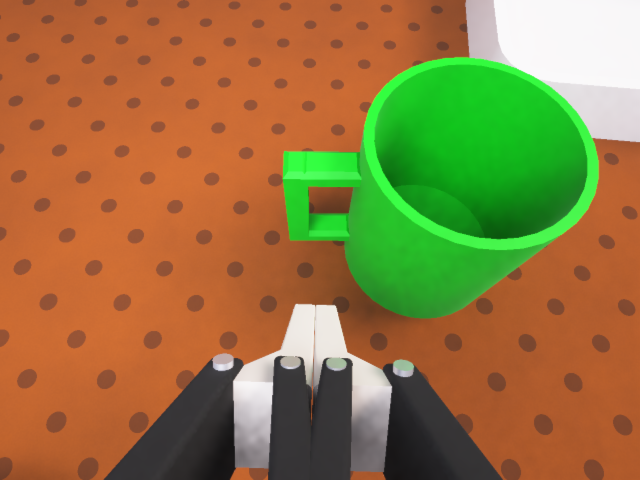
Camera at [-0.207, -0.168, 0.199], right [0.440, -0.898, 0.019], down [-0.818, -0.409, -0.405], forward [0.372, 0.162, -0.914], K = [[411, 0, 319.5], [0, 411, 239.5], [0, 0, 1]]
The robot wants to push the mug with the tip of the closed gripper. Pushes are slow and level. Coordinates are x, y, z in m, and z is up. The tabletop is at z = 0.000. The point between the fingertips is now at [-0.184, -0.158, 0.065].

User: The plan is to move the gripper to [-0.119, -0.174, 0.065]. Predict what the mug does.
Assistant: It slides along with almost no turn.

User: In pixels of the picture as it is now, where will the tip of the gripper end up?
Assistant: [429, 198]

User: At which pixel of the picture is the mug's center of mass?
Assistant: [423, 212]

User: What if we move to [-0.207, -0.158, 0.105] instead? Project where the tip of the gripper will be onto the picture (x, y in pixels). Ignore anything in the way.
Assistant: [268, 398]

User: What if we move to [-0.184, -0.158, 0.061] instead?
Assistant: [314, 339]

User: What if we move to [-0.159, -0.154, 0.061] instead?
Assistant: [335, 269]

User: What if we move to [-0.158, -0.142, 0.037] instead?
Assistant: [308, 277]

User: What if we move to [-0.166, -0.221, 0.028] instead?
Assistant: [475, 385]

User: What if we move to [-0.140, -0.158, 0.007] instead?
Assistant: [353, 278]

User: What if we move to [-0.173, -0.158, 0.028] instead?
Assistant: [326, 328]

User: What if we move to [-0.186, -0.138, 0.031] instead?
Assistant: [267, 334]
